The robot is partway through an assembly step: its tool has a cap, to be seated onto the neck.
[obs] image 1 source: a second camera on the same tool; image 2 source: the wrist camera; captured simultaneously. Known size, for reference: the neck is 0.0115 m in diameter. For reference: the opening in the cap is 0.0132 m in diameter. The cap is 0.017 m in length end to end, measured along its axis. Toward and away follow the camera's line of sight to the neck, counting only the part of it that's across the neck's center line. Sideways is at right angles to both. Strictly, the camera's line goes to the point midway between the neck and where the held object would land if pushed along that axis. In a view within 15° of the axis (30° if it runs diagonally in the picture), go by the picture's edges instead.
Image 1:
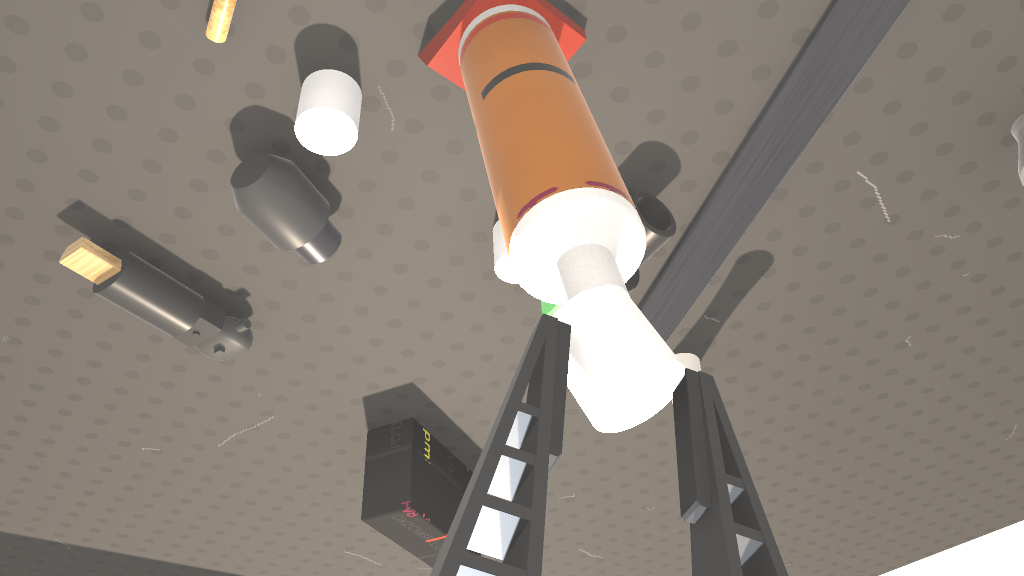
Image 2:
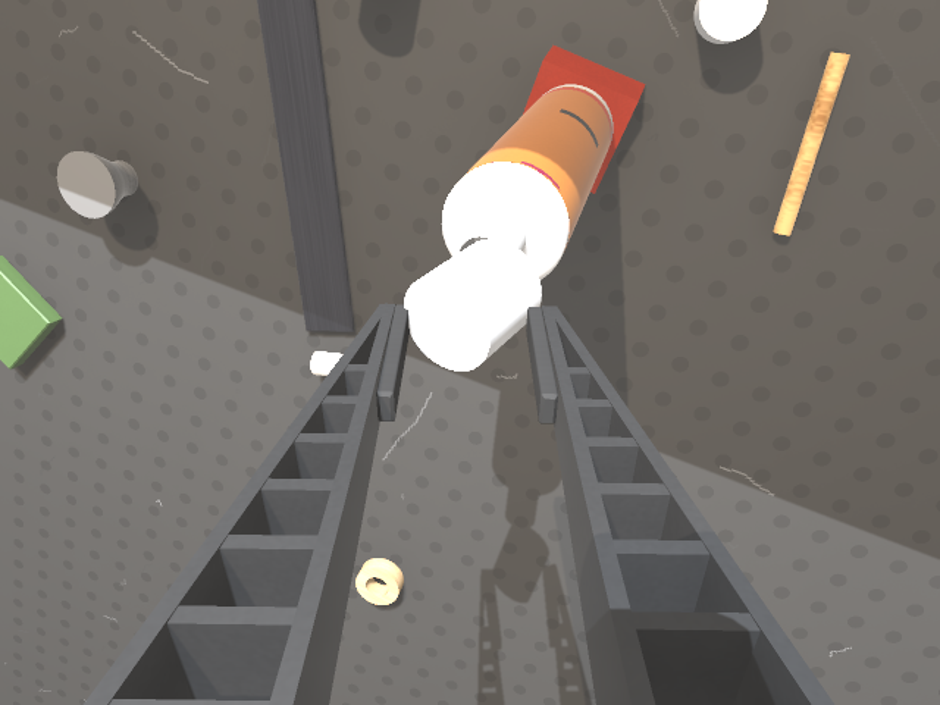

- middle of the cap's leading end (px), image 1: (585, 322)
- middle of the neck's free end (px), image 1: (599, 309)
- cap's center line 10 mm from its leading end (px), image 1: (615, 364)
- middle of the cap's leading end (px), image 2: (500, 283)
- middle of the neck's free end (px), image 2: (482, 260)
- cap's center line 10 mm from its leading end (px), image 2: (469, 306)
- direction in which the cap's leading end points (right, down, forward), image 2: [0.55, -0.47, 0.69]
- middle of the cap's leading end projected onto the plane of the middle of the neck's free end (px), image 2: (507, 270)
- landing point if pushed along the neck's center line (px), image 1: (577, 299)
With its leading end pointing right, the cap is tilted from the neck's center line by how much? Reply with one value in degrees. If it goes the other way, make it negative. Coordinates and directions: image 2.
14
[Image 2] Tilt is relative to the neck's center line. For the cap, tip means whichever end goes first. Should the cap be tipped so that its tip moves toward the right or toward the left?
Its tip should move toward the left.
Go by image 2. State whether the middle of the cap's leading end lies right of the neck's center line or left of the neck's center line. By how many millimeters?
4.9 mm right
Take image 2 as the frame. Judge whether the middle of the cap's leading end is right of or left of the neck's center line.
right
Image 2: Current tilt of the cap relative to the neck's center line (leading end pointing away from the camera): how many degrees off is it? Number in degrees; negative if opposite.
-9
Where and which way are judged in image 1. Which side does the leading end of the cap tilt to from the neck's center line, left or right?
left
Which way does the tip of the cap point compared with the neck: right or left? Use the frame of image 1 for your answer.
Left
